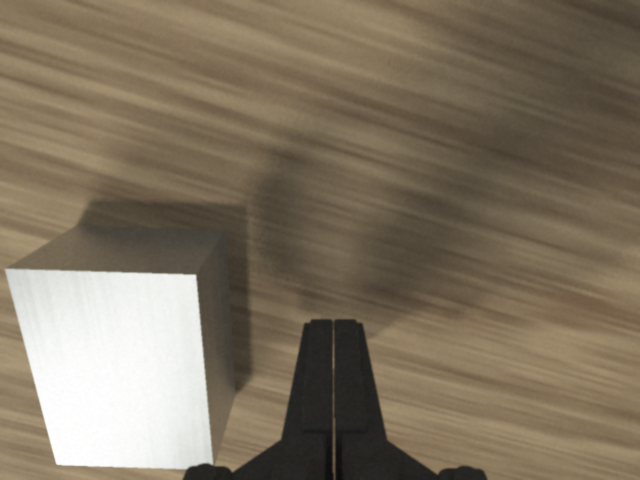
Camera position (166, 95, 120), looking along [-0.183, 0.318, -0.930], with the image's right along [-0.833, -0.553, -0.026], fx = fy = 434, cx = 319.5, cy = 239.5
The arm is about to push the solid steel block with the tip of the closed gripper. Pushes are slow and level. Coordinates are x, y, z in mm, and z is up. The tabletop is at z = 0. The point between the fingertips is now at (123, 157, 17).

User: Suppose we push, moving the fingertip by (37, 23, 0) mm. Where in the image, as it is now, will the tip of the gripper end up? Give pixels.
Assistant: (179, 349)

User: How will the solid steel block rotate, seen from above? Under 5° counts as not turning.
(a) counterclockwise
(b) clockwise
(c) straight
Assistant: c

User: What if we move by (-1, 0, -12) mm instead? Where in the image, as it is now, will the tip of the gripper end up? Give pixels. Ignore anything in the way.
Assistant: (336, 333)

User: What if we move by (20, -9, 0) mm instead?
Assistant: (291, 298)
